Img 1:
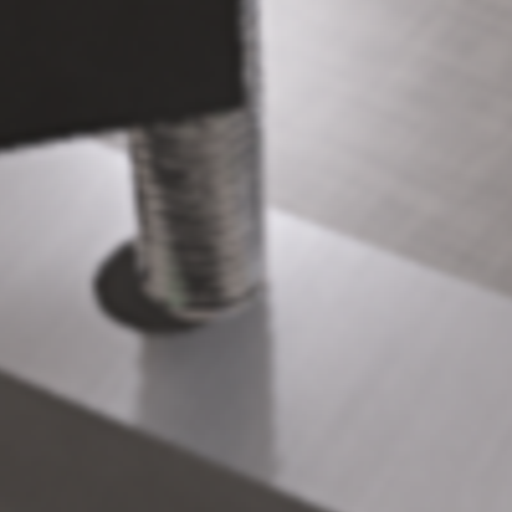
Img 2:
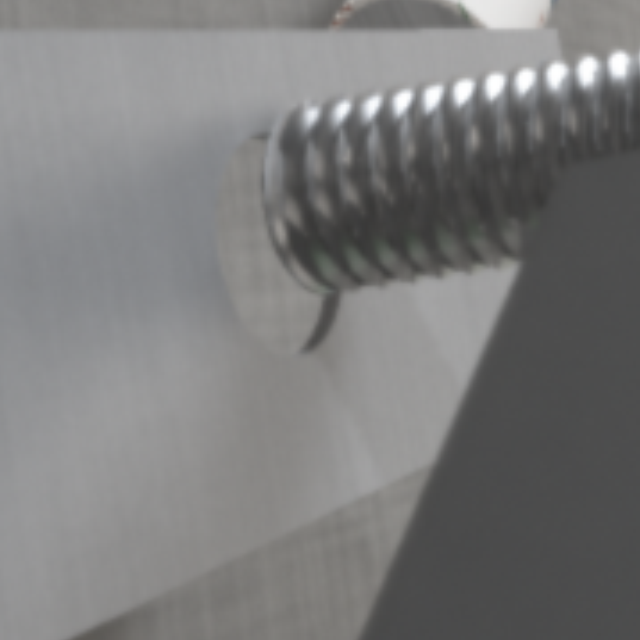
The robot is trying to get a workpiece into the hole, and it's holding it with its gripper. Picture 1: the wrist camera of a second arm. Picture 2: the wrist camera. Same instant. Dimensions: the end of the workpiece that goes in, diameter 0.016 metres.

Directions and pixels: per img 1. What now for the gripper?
Tilt the workpiece's rear end 4° further from the camera, pivoting on its leading end. Shift the workpiece 5.0 mm to the left. Then push it straight in.
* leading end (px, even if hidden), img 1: (204, 272)
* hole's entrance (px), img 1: (164, 281)
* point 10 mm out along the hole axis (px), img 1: (158, 223)
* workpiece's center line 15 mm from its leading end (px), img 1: (199, 189)
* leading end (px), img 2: (309, 198)
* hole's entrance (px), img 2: (283, 244)
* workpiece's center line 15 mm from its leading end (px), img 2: (486, 171)
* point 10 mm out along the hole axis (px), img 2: (399, 219)
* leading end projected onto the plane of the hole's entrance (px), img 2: (302, 200)
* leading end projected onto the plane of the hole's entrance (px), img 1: (205, 276)
